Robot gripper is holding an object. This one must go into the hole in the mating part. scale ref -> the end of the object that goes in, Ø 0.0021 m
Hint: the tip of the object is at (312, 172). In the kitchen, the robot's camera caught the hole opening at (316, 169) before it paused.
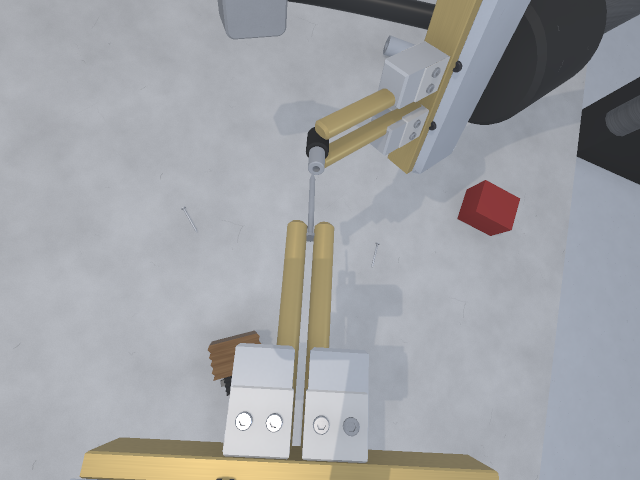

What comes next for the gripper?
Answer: Tilt the object's tail end 11° toward the viewer, pivoting on its leading end. Shift the object 1.2 mm to the right and 5.6 mm away from the viewer. Then guide it straight in.
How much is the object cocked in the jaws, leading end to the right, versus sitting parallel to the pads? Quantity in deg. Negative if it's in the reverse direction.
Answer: -1
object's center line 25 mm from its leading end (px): (310, 230)
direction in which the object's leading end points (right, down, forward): [0.02, -0.87, 0.49]
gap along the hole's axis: 9.4 mm
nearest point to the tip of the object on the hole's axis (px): (315, 184)
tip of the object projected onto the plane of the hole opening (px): (313, 157)
